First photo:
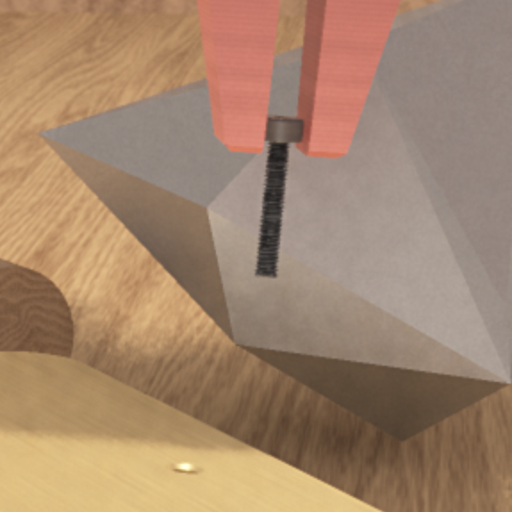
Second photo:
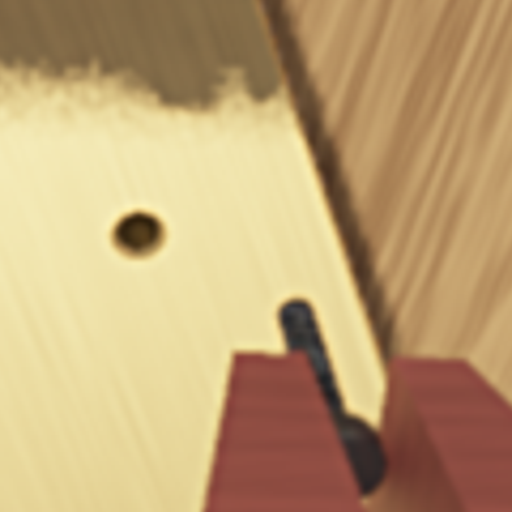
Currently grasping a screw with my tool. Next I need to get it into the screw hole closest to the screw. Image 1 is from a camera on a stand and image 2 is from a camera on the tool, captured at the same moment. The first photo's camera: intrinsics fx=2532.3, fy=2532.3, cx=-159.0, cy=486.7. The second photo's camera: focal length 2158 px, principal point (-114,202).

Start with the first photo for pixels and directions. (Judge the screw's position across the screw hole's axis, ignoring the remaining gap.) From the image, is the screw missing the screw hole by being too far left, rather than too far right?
No
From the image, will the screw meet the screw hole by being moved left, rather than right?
Yes
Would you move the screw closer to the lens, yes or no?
Yes
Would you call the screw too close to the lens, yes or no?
No
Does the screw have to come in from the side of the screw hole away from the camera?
Yes
